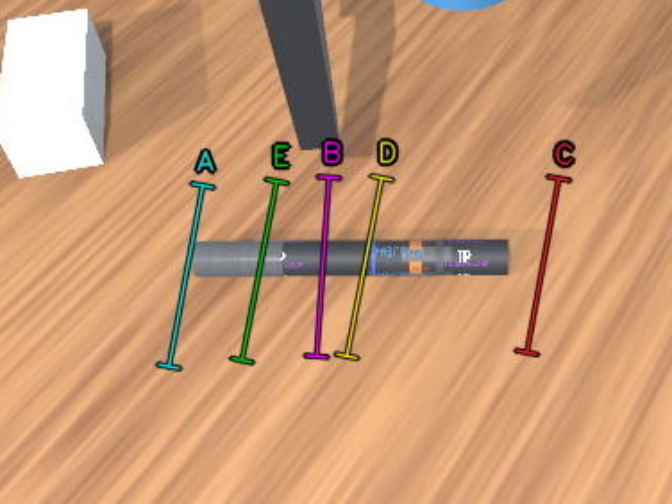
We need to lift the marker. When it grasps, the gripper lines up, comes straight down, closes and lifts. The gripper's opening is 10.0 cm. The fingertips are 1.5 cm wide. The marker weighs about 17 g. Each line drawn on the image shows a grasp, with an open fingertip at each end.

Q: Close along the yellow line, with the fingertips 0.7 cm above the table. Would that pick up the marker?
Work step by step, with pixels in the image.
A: Open fingertips: [346, 356] and [381, 178]
Way in: clear.
The fingers overlap it by 0.9 cm from their tips.
Width at the pads: 1.6 cm
Once gripped, the pads press on it head-on.
Weight: about 17 g
Center of mass: [351, 258], 0.6 cm horizontally from the middle of where it's gripped
The pads can hold that.
Answer: Yes.
